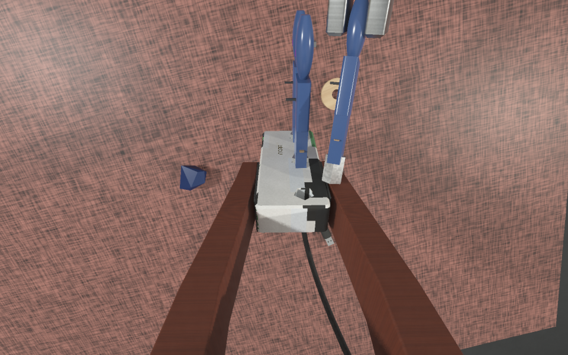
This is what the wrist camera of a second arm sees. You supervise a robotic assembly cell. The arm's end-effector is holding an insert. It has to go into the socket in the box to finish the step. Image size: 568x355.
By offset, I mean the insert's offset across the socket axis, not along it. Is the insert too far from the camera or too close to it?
Too far from the camera, by 10 mm.
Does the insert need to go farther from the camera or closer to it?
Closer to the camera, by 10 mm.
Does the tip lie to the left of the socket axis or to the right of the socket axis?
Right
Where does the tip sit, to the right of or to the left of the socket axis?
Right
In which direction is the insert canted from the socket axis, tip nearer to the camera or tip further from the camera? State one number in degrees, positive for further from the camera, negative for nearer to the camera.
-20
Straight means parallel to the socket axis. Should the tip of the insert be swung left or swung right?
It should be swung right.
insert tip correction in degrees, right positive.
4
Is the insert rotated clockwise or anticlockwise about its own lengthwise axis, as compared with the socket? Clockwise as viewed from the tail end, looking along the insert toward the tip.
Clockwise
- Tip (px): (331, 181)
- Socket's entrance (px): (304, 193)
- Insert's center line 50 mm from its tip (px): (348, 82)
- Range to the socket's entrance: 13.6 cm
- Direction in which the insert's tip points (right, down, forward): [-0.11, 0.96, 0.27]
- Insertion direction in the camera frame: [0.01, 0.82, 0.57]
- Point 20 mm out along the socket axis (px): (305, 159)
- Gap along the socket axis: 1 mm
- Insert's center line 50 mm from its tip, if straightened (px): (343, 86)
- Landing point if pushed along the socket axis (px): (331, 183)
